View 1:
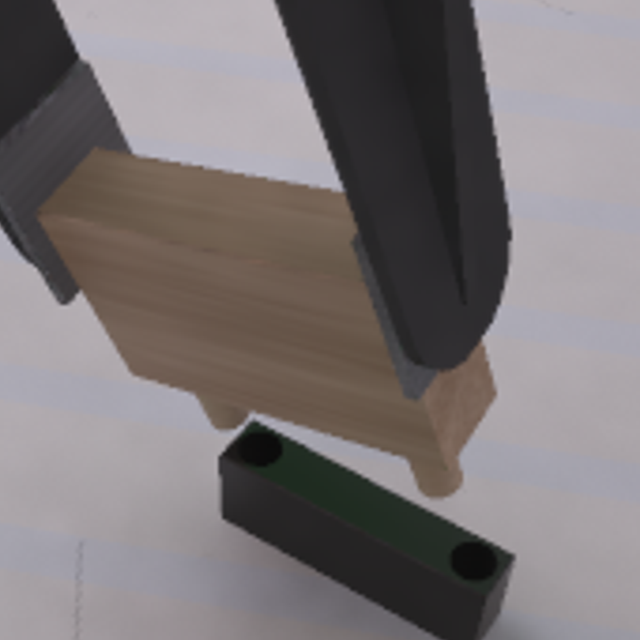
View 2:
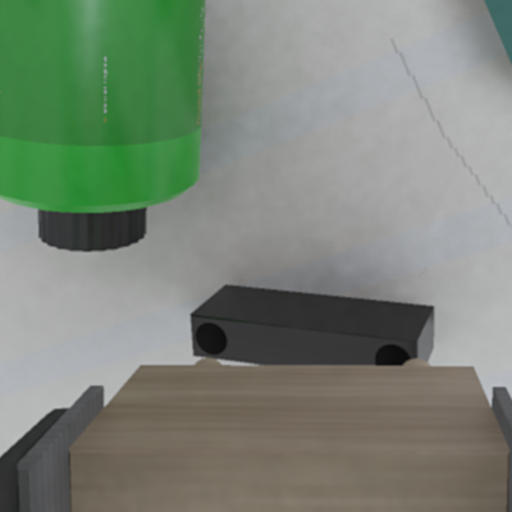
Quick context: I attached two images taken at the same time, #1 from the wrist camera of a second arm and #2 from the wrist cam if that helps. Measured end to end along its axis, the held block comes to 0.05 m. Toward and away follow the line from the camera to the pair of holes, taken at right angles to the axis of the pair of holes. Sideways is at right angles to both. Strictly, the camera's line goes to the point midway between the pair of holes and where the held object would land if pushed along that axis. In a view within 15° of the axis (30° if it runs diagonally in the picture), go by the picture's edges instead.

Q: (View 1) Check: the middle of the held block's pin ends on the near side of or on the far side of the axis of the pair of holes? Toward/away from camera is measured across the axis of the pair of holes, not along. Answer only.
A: far side
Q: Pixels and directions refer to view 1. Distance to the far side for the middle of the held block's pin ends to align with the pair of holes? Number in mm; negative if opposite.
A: -2.9
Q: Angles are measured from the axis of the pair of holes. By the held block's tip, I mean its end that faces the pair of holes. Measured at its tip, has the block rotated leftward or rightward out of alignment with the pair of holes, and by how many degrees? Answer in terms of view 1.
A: Rightward, 19°
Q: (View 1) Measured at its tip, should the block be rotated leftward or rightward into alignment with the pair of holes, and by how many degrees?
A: Leftward, 19°
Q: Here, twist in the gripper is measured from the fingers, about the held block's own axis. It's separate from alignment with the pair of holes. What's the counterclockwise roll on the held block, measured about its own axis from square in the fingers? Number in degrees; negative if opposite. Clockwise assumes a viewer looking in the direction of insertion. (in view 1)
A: 0
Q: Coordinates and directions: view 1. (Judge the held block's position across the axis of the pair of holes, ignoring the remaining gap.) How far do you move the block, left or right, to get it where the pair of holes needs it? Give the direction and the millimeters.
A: 6.3 mm right
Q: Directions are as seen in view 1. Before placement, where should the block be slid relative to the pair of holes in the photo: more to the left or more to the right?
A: It should be slid more to the right.
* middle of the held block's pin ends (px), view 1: [330, 447]
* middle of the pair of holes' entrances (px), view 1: [363, 503]
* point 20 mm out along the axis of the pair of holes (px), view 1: [371, 425]
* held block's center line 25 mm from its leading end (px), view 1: [283, 342]
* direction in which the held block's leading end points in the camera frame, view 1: [0.30, 0.58, 0.76]
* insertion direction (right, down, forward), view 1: [-0.02, 0.59, 0.81]
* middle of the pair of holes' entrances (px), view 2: [299, 349]
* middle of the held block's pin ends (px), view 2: [312, 374]
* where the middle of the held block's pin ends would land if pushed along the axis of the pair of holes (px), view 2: [329, 351]
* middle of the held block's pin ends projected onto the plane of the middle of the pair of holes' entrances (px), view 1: [327, 486]
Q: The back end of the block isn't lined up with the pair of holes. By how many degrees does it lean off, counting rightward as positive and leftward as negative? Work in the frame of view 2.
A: +8°
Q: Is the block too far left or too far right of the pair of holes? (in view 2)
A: right
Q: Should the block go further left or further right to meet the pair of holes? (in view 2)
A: left
